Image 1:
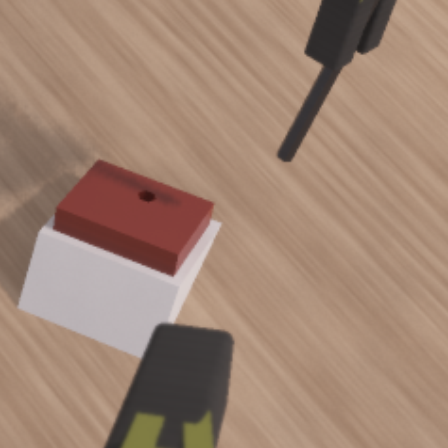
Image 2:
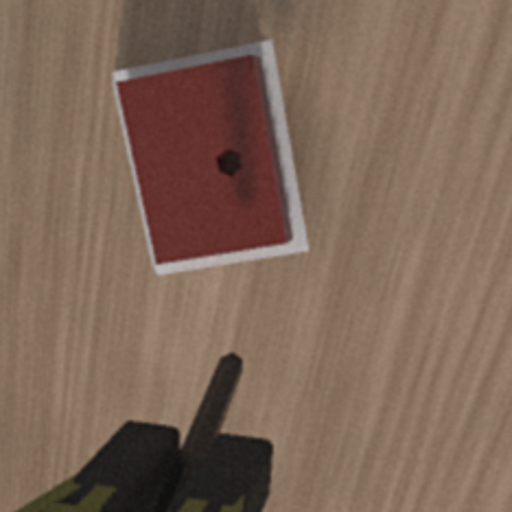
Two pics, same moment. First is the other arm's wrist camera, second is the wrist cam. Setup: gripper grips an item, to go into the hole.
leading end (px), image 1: (283, 157)
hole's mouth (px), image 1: (146, 196)
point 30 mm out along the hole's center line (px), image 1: (165, 102)
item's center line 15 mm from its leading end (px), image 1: (308, 111)
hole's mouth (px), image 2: (228, 162)
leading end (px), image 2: (232, 363)
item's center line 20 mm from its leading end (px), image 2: (210, 416)
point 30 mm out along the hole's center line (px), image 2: (185, 168)
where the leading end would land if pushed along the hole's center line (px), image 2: (262, 331)
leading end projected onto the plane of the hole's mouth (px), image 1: (261, 239)

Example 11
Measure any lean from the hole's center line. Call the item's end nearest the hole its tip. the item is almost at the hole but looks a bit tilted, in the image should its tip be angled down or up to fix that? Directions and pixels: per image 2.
its tip should be angled down.

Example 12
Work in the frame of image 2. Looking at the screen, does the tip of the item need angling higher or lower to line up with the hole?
Lower

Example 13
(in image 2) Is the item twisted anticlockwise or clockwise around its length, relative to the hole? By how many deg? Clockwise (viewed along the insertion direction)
16 degrees clockwise

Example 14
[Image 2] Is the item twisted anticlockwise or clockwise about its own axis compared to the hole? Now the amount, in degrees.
16 degrees clockwise

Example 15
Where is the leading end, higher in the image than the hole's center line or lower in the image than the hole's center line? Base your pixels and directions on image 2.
lower

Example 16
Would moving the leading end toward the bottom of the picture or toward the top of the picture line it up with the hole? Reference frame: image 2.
up

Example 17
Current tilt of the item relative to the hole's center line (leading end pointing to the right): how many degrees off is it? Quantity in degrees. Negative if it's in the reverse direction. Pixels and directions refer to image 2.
-3

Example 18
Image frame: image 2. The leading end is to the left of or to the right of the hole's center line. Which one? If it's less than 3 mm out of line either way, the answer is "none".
right

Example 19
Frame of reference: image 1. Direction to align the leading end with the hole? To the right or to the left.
left
